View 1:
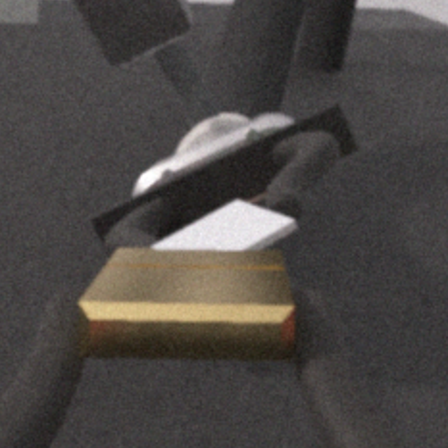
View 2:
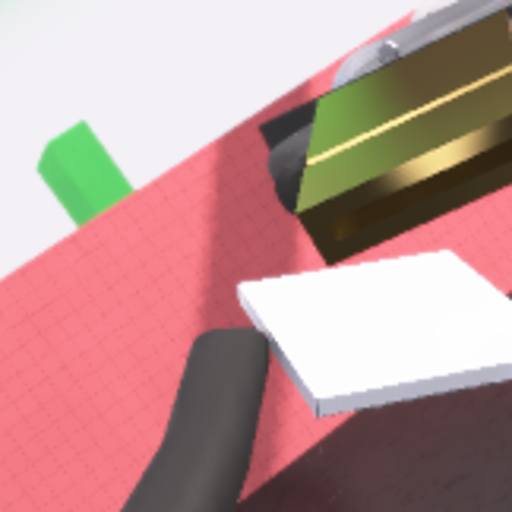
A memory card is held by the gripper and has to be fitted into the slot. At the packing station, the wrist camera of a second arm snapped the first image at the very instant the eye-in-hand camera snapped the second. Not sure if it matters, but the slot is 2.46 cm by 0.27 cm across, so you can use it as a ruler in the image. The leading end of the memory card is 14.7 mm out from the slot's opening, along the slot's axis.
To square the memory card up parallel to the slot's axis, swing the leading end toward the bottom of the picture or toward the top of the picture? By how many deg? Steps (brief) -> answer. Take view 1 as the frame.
Leading end at (247,252)
30 mm back along its center line: (198,228)
If it were straight, that would be at (245,226)
The difference has a component of 0.5 px toward the bottom of the picture
At about 4.14 px/mm, that's 0.5 / 4.14 = 0.1 mm
Its back end leans asin(0.1 / 30) = 0° that way
Final answer: 0 deg

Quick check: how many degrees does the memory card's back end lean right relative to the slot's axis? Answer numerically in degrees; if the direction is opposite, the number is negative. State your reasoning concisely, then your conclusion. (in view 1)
Leading end at (247,252)
30 mm back along its center line: (198,228)
If it were straight, that would be at (245,226)
The difference has a component of 46.9 px left
At about 4.21 px/mm, that's 46.9 / 4.21 = 11.1 mm
Its back end leans asin(11.1 / 30) = 22° that way, so its leading end points right
Final answer: -22

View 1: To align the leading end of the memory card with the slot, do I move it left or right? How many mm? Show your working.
Leading end at (247,252), slot at (199,270)
Gap along the axis ≈ 14.7 mm
Pushed straight in, it lands at (247,268)
Its miss has a component of 48.7 px right
Scale that way ≈ 5.39 px/mm
Offset = 48.7 / 5.39 = 9.0 mm
Final answer: Left, 9.0 mm

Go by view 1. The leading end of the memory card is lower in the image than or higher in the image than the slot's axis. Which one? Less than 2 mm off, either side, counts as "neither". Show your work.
Leading end at (247,252), slot at (199,270)
Gap along the axis ≈ 14.7 mm
Pushed straight in, it lands at (247,268)
Its miss has a component of 3.0 px toward the top of the picture
Scale that way ≈ 5.25 px/mm
Offset = 3.0 / 5.25 = 0.6 mm
Final answer: neither

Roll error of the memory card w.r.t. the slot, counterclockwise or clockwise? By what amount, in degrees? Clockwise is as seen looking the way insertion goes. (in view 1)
Clockwise, 26 deg

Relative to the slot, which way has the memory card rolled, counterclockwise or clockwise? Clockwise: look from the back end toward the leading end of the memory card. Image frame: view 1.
Clockwise

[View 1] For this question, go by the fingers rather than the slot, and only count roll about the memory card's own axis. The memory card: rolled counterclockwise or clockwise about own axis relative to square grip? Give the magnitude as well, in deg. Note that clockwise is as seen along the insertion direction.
Counterclockwise, 2 deg
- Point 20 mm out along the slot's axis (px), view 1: (203,249)
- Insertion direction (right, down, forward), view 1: [-0.03, 0.20, -0.98]
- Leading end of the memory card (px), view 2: (346,275)
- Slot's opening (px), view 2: (422,190)
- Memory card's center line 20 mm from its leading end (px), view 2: (404,337)
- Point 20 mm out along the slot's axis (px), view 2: (421,269)
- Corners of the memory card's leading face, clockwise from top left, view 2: (237,283), (447,249), (448,267), (239,302)
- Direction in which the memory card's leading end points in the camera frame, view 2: [-0.38, -0.28, 0.88]
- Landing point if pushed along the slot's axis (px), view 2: (353,216)
